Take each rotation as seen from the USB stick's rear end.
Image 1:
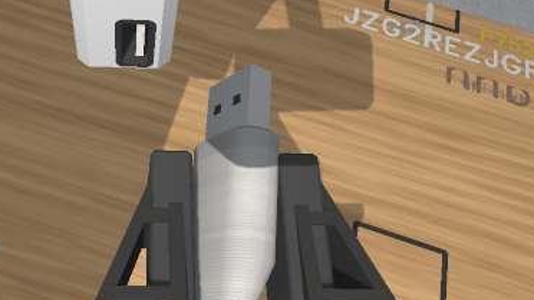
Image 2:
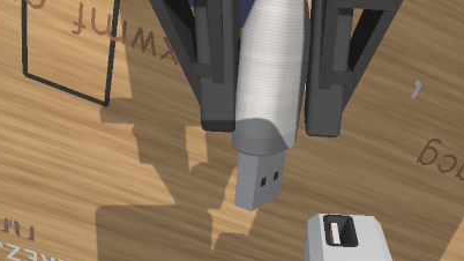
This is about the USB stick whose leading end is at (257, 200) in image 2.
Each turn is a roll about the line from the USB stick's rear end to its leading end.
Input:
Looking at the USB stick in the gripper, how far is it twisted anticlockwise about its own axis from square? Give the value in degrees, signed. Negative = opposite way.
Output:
-28
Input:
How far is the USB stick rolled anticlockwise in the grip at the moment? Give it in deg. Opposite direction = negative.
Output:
-28
